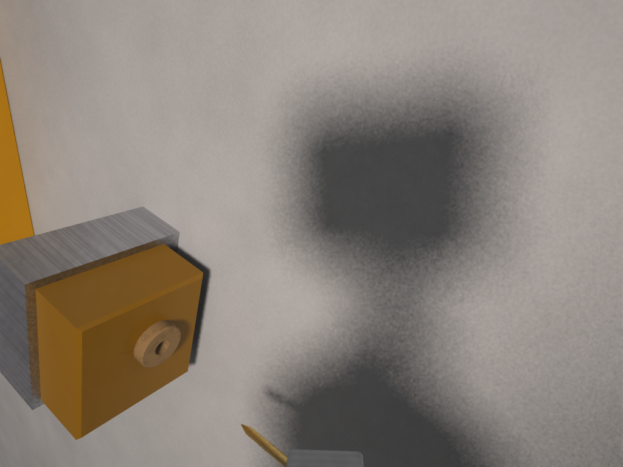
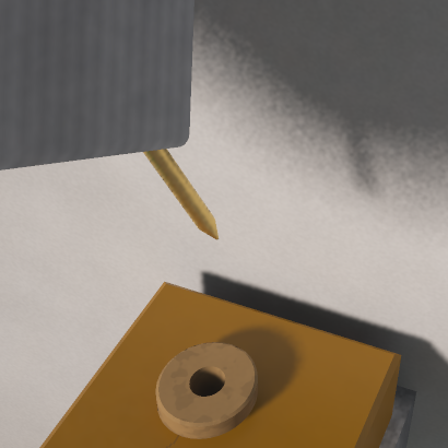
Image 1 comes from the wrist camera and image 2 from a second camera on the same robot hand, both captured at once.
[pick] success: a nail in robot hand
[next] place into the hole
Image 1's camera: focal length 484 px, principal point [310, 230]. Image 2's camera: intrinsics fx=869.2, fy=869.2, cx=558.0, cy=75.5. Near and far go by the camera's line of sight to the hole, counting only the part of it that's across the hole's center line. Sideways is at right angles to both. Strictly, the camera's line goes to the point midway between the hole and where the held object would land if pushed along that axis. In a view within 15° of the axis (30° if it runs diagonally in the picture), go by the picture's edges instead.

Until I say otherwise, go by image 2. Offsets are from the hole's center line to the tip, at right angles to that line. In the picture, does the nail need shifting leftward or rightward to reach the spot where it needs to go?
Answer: It needs shifting leftward.

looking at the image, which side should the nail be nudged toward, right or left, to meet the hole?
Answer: left

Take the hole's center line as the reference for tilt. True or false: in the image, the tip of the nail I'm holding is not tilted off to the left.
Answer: True

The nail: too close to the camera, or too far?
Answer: Too close

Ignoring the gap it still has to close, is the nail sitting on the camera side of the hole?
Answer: Yes
